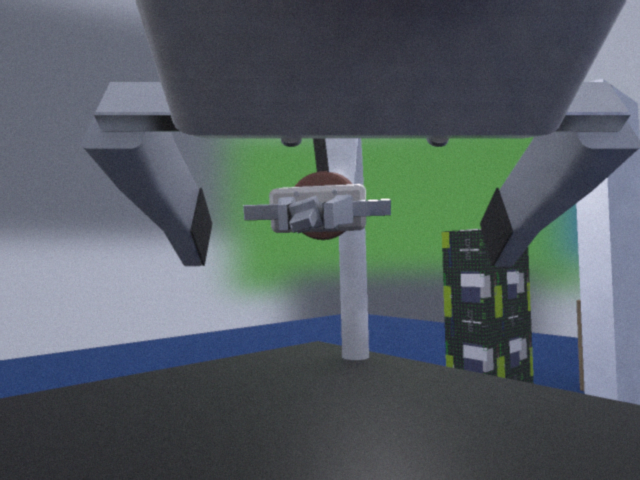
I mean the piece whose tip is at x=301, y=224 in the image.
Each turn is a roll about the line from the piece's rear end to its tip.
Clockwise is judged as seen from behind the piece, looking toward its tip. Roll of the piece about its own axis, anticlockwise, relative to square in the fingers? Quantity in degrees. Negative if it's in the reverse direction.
-15
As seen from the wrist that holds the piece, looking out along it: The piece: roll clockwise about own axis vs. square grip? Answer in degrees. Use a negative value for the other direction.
15
